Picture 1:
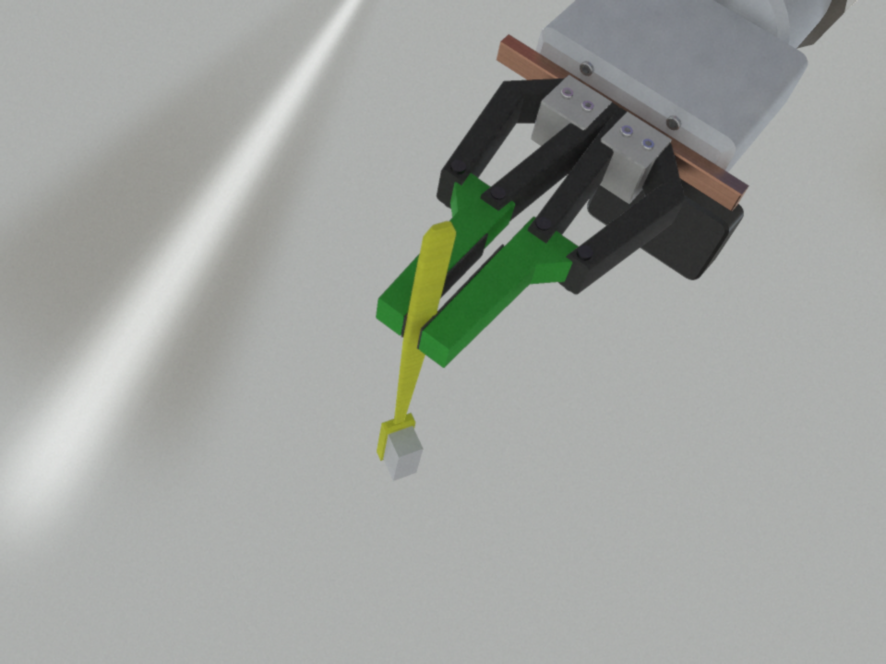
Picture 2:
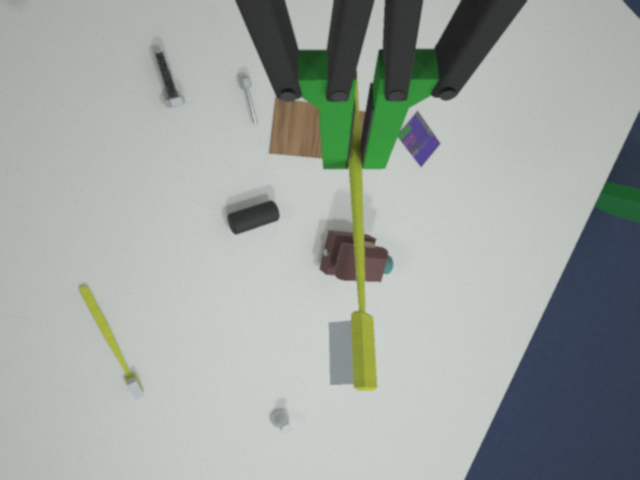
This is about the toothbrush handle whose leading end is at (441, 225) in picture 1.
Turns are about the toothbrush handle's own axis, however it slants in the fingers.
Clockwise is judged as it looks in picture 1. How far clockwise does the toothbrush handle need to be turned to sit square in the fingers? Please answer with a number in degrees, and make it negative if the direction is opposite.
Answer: -28
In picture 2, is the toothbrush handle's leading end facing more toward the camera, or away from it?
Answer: Away
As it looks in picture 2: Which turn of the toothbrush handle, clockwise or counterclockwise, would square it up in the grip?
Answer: Clockwise
